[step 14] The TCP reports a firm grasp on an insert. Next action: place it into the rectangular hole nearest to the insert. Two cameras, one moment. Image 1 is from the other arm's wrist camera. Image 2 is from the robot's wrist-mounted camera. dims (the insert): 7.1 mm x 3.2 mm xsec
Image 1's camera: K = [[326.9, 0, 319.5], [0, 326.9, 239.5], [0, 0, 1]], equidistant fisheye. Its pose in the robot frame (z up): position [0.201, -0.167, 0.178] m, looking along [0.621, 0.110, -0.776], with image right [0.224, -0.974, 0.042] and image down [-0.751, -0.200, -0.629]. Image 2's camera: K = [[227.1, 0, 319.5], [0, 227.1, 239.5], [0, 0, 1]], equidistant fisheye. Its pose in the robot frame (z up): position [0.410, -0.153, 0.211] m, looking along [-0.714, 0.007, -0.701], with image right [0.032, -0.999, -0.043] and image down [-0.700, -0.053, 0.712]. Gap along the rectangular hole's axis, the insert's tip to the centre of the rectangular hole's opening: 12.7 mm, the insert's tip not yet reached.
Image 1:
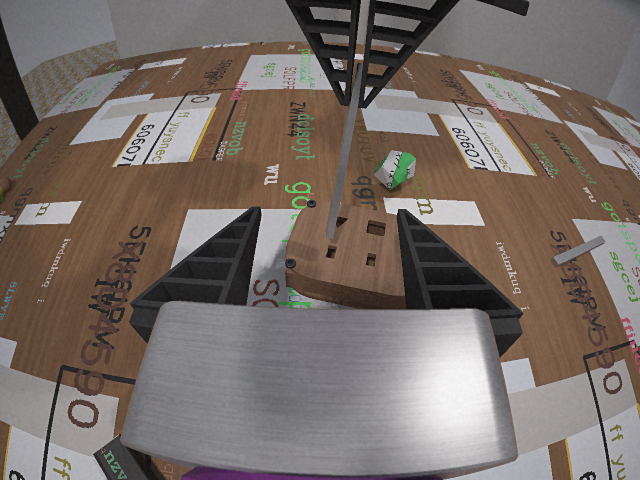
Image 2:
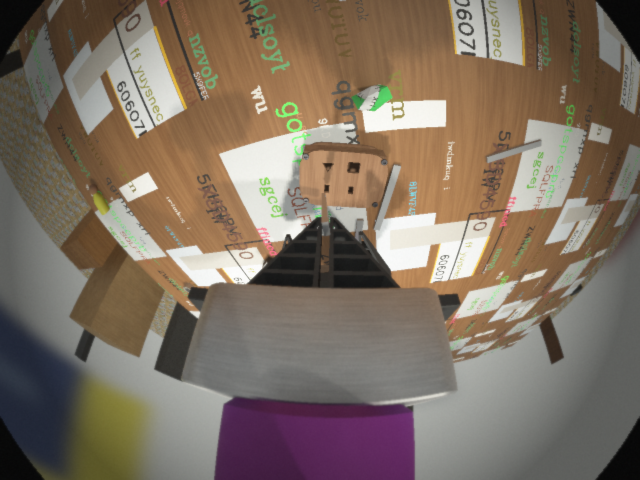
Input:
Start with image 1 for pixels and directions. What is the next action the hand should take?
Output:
Swing the insert's rear end 4 degrees left and 23 degrees toward the camera, pivoting on its leading end. Turn it 13 degrees clockwise, as seen from its rear end. Move the insert 1.9 mm right. Then guide it straight in.
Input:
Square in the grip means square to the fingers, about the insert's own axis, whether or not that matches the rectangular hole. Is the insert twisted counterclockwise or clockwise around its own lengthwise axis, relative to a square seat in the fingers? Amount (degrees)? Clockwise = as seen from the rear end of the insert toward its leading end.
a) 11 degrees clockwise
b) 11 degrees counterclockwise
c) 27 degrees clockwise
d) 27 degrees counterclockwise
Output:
b
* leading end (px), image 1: (329, 235)
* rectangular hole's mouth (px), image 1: (331, 251)
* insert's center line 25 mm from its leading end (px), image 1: (338, 186)
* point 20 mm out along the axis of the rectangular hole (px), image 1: (334, 225)
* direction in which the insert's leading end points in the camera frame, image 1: [-0.15, 0.87, 0.46]
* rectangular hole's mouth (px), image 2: (326, 188)
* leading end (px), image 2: (324, 197)
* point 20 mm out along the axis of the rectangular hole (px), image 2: (326, 202)
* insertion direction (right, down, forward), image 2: [0.04, -0.71, 0.70]
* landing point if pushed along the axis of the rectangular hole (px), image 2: (324, 188)
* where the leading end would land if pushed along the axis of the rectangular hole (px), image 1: (327, 250)
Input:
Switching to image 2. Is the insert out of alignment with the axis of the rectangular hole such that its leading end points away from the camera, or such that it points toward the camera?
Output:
away
